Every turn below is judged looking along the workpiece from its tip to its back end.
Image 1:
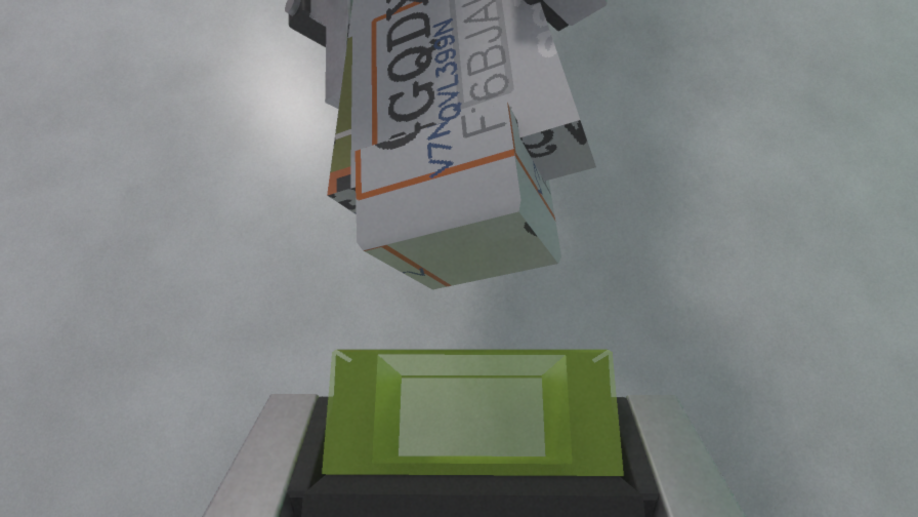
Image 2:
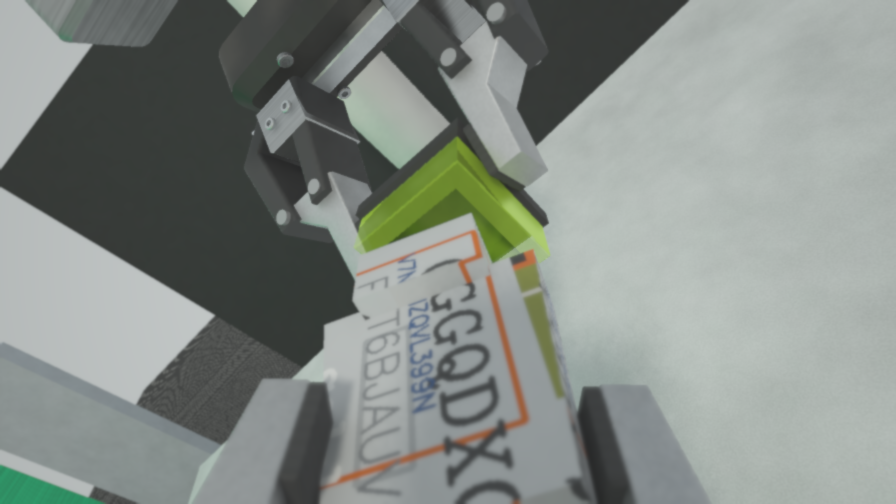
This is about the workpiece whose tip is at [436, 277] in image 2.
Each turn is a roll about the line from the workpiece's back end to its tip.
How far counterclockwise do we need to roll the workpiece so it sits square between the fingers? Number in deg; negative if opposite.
+22
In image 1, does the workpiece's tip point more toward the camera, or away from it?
toward
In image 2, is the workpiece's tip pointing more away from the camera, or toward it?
away
